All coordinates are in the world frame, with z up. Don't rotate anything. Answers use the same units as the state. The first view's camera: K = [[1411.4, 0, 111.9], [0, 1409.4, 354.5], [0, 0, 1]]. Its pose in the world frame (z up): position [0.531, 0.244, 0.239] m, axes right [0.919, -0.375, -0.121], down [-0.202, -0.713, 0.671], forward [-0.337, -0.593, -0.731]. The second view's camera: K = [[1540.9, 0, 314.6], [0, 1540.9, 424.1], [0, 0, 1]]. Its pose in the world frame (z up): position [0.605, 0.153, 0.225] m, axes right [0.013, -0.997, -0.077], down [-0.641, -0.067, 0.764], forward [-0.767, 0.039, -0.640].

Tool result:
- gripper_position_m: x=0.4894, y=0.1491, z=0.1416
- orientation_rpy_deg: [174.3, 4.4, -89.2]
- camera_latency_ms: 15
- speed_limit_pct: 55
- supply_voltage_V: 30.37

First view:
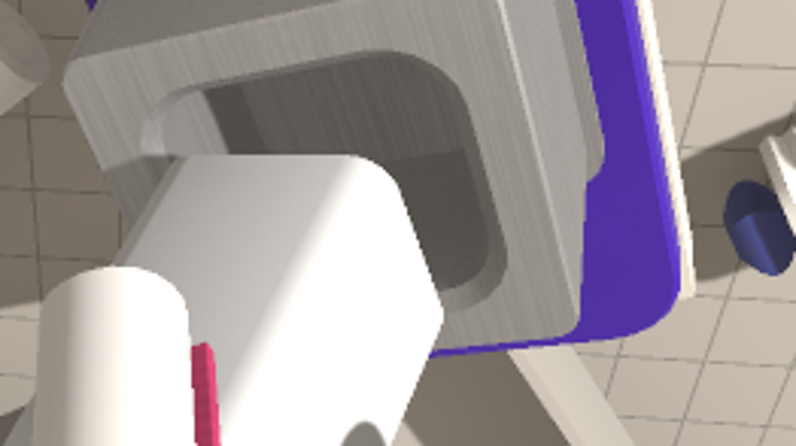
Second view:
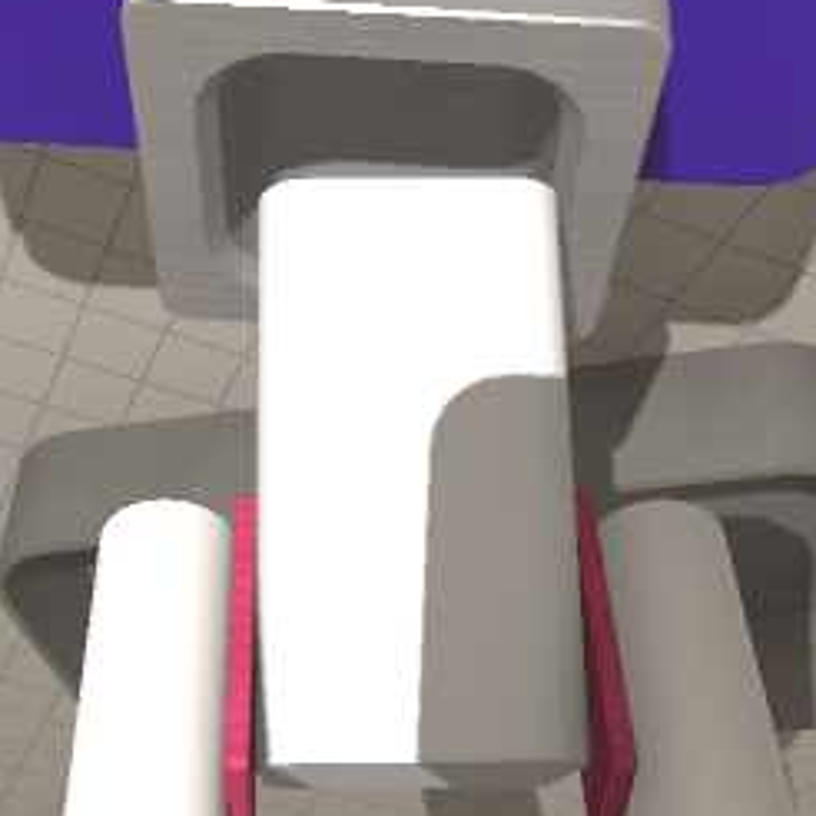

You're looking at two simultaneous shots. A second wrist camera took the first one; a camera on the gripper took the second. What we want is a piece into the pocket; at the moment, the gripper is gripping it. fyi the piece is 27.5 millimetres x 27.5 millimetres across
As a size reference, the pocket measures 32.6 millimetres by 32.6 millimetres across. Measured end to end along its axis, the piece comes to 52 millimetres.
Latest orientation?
[174.3, 4.4, -89.2]
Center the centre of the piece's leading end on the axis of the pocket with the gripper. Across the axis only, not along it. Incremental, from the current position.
x=0.0019, y=0.0021, z=0.0003
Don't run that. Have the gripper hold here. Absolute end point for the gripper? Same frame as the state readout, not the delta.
x=0.4894, y=0.1491, z=0.1416
